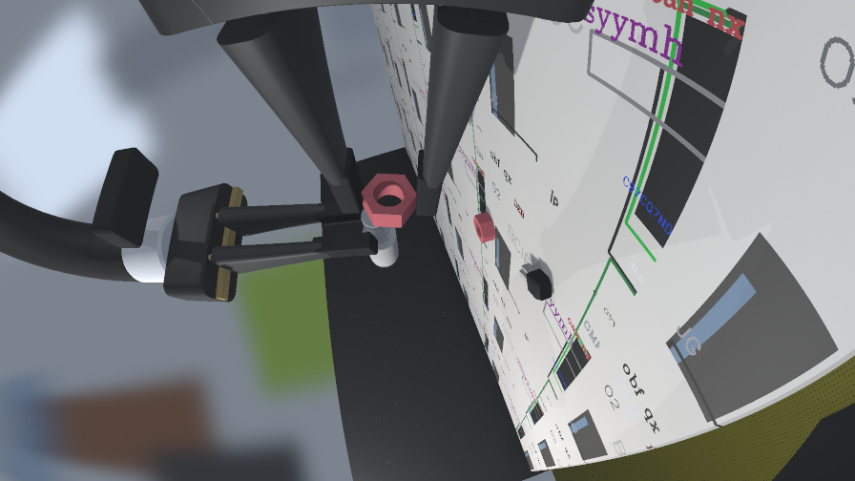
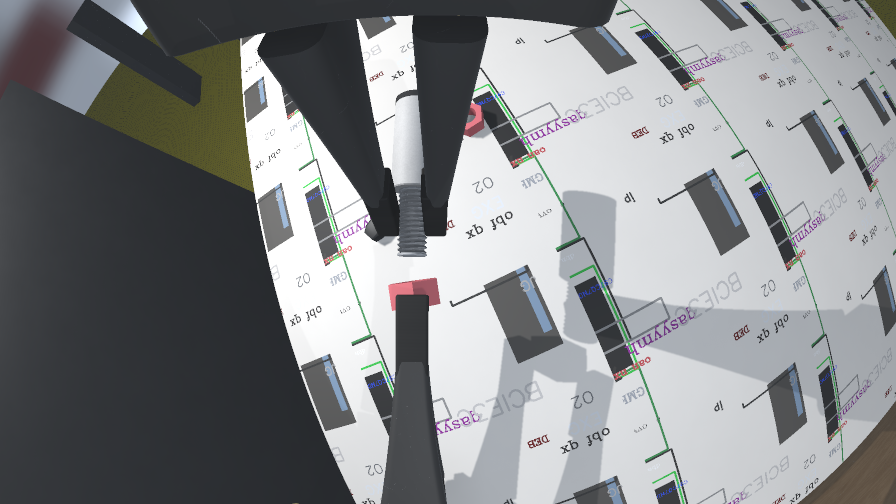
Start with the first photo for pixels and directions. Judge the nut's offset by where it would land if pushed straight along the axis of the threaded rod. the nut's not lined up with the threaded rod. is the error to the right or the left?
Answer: to the right

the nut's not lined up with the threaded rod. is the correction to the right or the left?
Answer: to the left

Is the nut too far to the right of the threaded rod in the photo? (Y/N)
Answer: Y

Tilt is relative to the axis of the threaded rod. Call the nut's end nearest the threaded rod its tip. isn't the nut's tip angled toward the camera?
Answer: yes

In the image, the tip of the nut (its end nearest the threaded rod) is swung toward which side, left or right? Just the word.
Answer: left

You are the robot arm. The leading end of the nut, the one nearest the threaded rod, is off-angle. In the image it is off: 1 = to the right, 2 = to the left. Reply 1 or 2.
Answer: 2

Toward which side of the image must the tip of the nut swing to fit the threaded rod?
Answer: Right
